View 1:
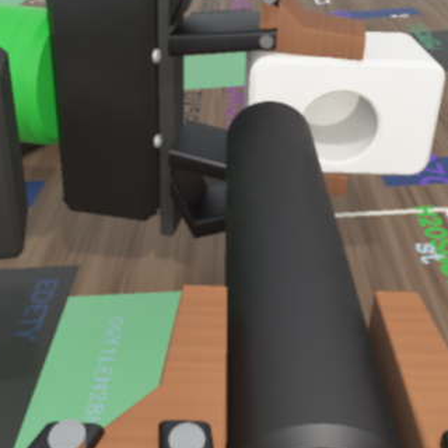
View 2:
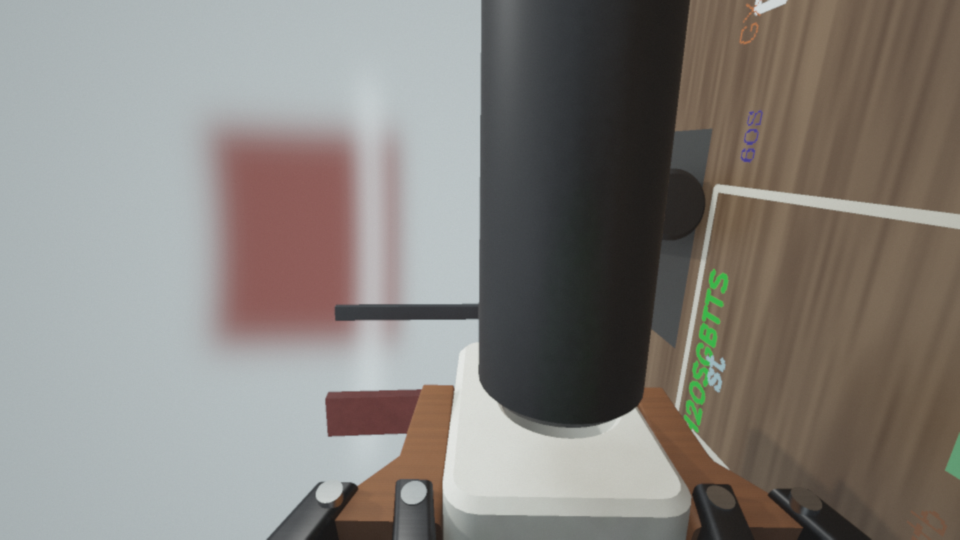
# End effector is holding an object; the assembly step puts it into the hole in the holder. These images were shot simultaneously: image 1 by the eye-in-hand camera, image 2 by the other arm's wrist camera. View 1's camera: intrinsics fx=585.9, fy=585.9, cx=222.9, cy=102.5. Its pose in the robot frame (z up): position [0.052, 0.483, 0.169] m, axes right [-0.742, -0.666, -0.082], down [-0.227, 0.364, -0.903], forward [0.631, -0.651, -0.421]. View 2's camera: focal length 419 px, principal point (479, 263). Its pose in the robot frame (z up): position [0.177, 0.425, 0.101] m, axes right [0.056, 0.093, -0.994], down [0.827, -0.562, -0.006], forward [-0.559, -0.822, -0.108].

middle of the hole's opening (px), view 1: (339, 128)
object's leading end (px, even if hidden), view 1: (268, 136)
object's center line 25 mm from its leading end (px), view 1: (274, 178)
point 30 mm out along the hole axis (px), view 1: (358, 172)
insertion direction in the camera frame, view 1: [0.00, -0.40, 0.92]
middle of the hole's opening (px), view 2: (558, 399)
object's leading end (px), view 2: (557, 385)
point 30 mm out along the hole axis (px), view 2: (565, 278)
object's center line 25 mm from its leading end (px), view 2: (566, 237)
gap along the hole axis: 18.8 mm
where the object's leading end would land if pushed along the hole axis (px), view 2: (552, 481)
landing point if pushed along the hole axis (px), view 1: (264, 111)

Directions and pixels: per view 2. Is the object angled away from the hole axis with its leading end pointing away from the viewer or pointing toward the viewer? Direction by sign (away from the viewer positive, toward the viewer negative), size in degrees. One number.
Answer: 1

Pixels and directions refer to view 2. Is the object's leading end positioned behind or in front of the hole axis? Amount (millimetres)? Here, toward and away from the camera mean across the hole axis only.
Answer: 27.3 mm in front

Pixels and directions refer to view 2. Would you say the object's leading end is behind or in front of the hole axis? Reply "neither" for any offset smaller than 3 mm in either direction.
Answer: in front

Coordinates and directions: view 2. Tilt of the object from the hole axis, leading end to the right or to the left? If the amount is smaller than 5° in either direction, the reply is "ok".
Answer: ok
